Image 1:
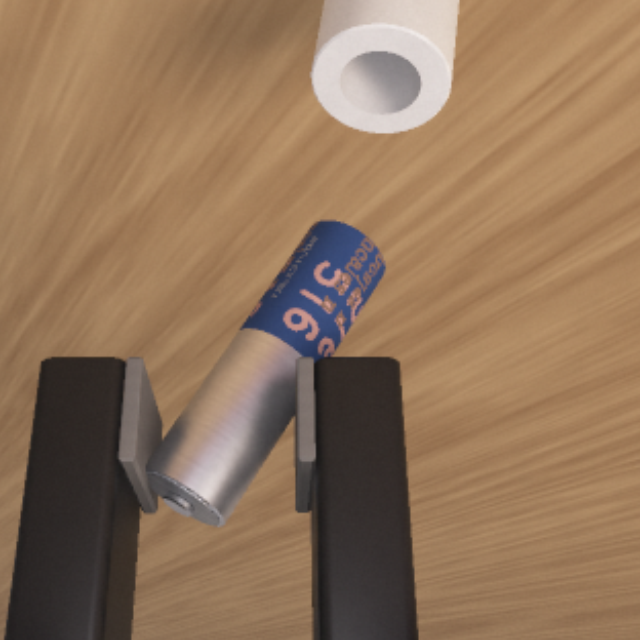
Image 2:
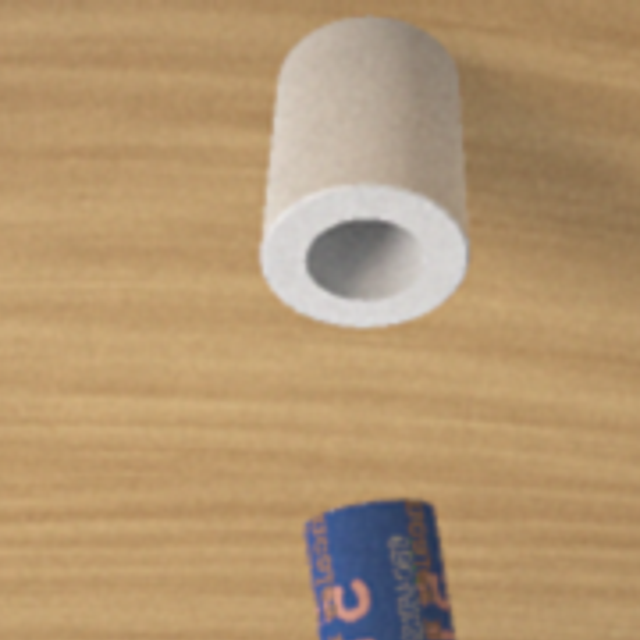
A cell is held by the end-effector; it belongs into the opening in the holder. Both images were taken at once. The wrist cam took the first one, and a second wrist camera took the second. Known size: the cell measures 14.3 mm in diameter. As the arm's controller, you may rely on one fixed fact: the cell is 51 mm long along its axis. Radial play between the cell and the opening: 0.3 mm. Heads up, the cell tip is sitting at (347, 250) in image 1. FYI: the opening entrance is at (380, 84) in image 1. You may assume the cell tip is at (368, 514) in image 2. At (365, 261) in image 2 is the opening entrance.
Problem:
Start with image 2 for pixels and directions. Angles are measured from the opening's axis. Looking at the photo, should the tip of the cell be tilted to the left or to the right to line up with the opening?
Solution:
To the right.
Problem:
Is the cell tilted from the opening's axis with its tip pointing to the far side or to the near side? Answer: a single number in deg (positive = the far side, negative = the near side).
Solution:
-20.2
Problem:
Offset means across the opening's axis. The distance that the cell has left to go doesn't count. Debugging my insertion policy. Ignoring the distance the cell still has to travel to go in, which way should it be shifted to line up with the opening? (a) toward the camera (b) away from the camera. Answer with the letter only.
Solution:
a
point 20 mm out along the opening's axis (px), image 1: (368, 169)
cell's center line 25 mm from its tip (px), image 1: (270, 367)
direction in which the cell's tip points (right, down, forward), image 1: [0.50, -0.79, 0.36]
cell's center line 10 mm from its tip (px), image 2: (382, 605)
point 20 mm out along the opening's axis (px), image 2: (364, 382)
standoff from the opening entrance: 37.4 mm
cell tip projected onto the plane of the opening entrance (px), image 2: (369, 269)
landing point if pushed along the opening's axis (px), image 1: (371, 82)
